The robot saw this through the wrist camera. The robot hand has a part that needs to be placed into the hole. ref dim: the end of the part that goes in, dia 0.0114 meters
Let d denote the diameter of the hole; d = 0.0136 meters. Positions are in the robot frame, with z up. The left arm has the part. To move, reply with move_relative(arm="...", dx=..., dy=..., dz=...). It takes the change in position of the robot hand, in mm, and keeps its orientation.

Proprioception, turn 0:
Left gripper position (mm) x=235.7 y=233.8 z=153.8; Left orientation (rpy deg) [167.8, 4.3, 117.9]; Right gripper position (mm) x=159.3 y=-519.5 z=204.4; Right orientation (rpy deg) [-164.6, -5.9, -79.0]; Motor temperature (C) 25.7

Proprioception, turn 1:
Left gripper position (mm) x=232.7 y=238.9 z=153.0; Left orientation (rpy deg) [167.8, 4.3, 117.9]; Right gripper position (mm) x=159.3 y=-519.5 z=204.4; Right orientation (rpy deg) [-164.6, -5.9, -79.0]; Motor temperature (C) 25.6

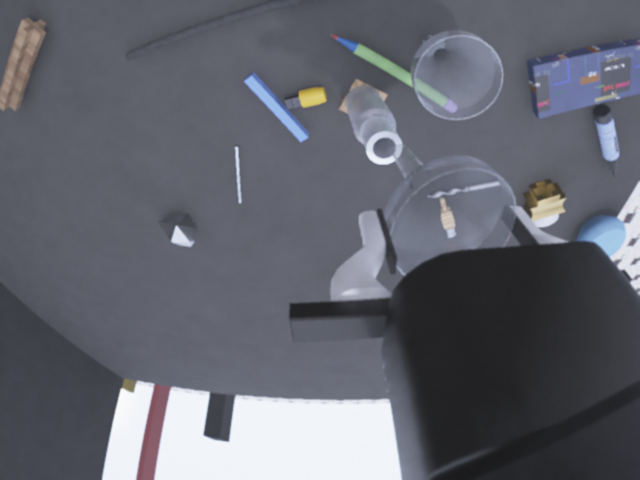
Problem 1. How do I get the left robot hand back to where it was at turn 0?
move_relative(arm="left", dx=3.0, dy=-5.1, dz=0.8)
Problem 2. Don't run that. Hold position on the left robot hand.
move_relative(arm="left", dx=0.0, dy=0.0, dz=0.0)
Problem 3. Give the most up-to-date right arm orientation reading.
[-164.6, -5.9, -79.0]
